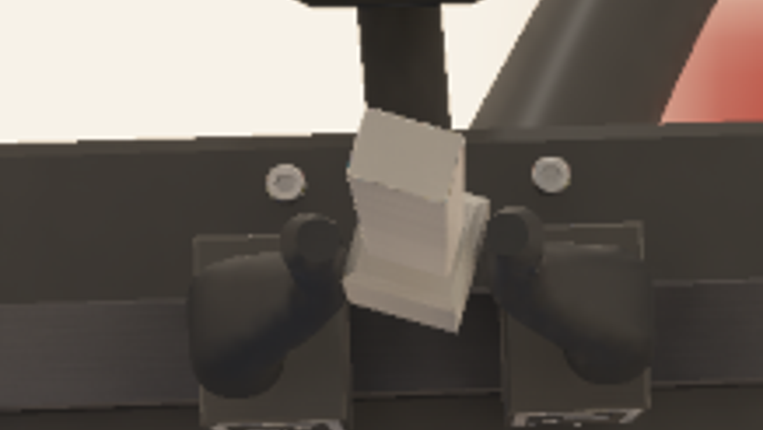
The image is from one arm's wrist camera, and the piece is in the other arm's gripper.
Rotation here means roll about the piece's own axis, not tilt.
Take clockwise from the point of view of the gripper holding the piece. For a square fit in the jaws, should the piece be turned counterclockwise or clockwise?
clockwise
